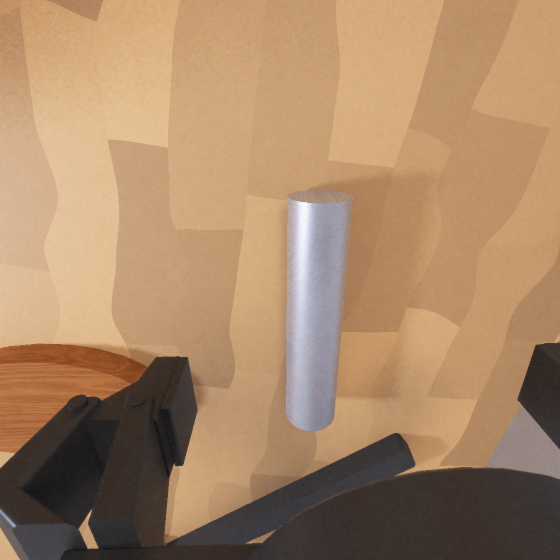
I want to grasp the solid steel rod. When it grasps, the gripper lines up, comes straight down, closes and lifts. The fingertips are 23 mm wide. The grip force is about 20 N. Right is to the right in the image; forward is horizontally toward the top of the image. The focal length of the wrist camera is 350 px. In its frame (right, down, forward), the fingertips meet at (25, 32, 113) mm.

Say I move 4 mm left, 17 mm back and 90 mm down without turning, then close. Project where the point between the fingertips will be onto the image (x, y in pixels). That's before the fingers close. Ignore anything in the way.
(315, 295)

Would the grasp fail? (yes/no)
no

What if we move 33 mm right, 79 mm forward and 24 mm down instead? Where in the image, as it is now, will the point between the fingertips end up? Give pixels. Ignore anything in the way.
(479, 107)

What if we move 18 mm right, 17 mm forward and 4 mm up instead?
(428, 341)
